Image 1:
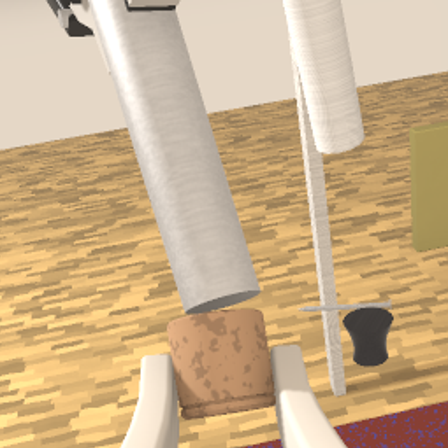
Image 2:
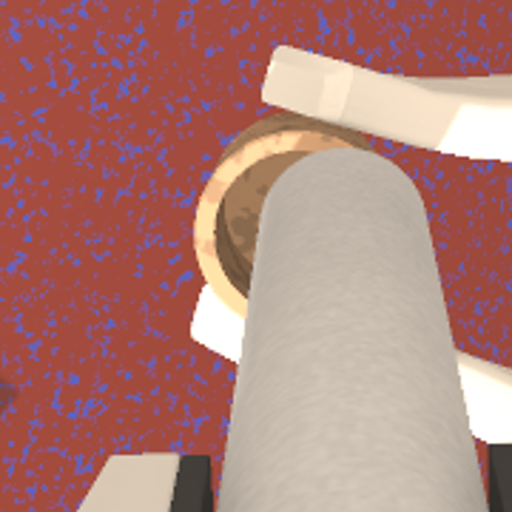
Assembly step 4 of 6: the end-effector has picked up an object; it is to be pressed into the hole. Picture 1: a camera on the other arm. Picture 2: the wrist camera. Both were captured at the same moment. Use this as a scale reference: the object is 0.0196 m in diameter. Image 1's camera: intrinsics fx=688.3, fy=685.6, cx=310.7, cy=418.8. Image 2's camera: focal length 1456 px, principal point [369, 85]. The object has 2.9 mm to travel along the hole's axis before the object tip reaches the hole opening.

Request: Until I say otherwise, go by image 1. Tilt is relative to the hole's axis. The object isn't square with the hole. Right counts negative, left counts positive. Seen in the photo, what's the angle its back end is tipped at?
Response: 8°

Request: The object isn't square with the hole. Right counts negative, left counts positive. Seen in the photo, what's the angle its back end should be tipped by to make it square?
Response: -8°

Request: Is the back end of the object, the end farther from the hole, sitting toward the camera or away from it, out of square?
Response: Toward the camera

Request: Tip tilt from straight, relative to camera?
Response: 2° away from the camera.

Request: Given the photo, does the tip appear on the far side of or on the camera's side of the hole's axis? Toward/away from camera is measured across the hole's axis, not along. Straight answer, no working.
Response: camera's side

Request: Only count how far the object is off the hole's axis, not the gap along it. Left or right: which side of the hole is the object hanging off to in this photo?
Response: right

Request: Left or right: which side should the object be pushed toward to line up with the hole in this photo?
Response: left

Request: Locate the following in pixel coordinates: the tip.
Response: [223, 302]

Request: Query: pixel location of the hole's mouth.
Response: [214, 318]

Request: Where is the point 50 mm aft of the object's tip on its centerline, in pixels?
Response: [162, 106]

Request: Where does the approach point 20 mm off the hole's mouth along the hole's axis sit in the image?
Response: [202, 241]

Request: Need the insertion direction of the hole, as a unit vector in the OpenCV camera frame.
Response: [0.16, 0.99, 0.01]

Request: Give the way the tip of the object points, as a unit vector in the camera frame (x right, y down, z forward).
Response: [0.29, 0.96, 0.06]

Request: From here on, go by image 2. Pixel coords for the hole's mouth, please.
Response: [298, 233]

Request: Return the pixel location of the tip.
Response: [343, 228]

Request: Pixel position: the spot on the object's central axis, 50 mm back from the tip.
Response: [349, 418]

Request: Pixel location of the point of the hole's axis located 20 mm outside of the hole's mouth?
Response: [296, 268]

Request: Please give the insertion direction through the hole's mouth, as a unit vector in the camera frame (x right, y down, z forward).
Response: [-0.04, -0.08, 1.00]

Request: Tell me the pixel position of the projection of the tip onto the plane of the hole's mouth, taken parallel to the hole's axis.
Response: [343, 224]

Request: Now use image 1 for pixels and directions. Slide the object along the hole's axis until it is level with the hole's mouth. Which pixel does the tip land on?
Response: [225, 314]

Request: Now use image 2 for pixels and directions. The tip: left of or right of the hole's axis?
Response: right

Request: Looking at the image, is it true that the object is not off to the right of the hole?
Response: No
